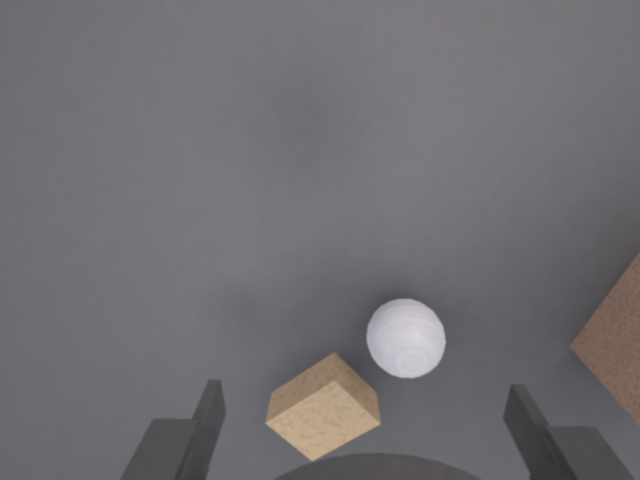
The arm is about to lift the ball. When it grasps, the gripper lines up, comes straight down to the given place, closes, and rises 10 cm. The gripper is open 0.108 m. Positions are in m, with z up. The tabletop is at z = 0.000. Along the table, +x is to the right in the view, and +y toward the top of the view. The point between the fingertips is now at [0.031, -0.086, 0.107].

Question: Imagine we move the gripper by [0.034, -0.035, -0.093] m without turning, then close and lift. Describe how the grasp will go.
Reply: It's held firmly, and lifts cleanly.
